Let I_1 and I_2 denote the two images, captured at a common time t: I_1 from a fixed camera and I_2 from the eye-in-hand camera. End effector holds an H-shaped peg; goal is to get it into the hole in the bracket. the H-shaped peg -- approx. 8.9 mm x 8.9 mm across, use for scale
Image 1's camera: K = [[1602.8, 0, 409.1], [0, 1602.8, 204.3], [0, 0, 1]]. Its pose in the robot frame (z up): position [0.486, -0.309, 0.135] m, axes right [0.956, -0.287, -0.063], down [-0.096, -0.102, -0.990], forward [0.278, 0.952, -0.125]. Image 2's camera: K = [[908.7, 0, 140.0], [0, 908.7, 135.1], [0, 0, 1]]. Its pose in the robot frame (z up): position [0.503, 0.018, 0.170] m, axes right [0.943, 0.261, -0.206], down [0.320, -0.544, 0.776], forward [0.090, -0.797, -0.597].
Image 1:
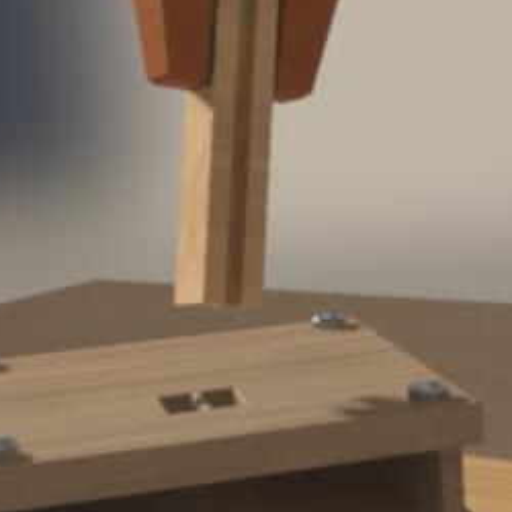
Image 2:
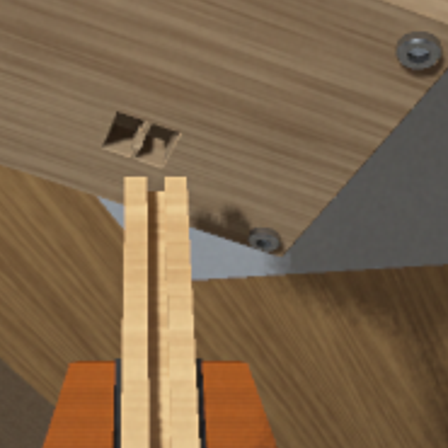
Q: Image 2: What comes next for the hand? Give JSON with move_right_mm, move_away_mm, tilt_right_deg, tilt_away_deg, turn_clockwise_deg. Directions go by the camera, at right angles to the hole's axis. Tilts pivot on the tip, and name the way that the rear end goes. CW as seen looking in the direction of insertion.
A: {"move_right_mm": -4.3, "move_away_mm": 3.5, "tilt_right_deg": -11, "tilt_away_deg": 9, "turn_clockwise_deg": 16}
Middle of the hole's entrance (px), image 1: (202, 400)
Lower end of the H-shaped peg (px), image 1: (218, 305)
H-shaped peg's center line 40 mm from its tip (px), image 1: (233, 17)
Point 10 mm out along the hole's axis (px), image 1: (196, 327)
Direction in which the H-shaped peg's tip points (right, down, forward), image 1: [-0.04, 0.99, -0.10]
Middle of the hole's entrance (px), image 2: (140, 141)
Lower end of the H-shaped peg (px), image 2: (155, 196)
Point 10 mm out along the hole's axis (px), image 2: (127, 191)
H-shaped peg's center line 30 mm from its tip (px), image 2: (158, 375)
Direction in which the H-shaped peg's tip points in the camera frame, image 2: [0.00, -0.70, 0.71]
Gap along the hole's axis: 11.9 mm
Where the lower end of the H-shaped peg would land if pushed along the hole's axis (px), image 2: (170, 134)
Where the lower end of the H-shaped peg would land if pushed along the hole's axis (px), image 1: (224, 390)

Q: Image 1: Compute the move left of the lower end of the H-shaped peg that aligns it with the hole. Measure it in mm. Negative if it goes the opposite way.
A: 3.2

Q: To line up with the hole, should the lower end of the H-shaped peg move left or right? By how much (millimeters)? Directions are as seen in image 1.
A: Left, 3.2 mm
